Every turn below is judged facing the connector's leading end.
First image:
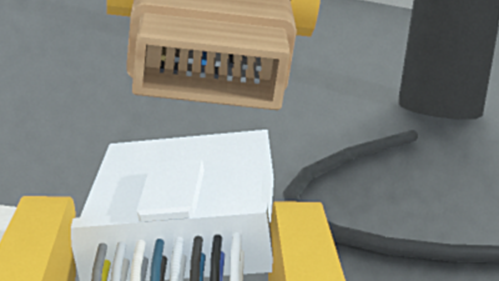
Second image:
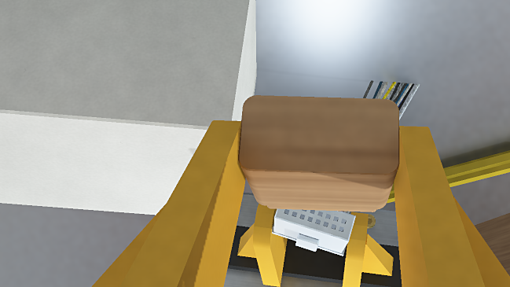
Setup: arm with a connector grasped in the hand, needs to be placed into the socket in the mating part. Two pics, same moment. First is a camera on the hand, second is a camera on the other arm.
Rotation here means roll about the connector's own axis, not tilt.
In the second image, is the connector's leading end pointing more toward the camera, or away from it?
toward
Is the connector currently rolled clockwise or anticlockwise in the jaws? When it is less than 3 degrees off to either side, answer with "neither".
clockwise
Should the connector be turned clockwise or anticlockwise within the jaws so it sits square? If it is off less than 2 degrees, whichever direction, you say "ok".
anticlockwise
